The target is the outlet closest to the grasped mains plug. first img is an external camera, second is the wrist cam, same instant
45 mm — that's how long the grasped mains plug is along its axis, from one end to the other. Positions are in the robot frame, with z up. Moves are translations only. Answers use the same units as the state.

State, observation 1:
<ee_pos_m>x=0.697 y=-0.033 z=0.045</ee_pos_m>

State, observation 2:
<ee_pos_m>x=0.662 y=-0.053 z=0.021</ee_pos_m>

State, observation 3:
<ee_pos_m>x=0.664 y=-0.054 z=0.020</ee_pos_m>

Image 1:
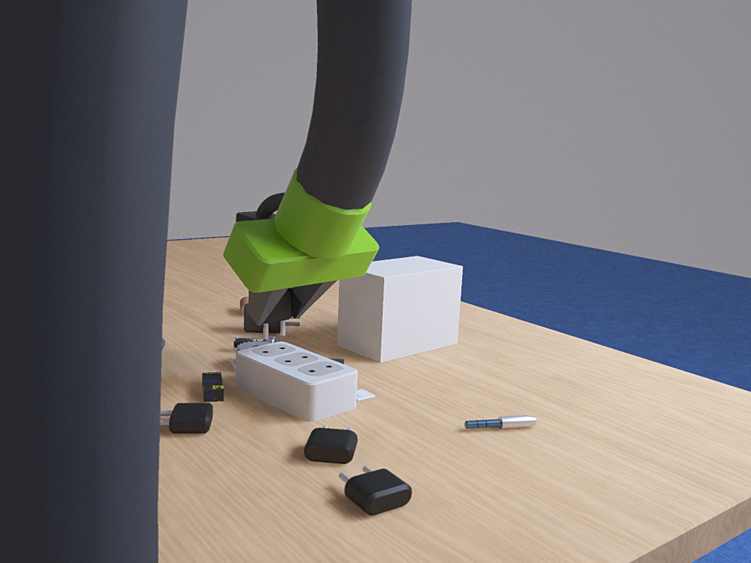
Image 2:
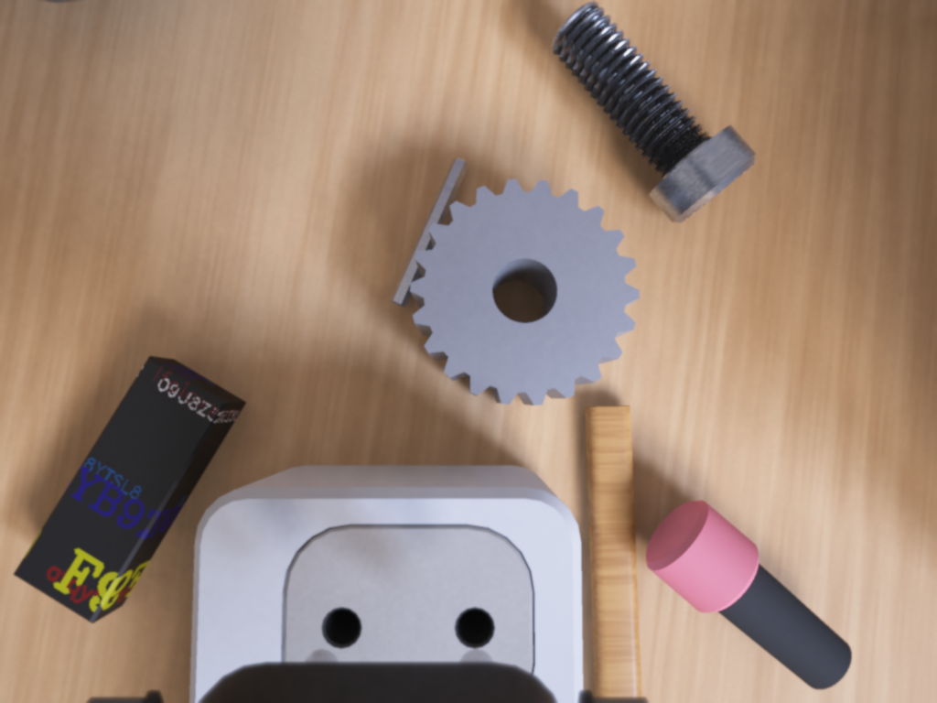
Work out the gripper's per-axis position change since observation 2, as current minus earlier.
x=0.002 y=-0.001 z=-0.001
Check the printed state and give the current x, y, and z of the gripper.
x=0.664 y=-0.054 z=0.020
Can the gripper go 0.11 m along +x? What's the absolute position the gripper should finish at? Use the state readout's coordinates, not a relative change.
x=0.774 y=-0.054 z=0.020
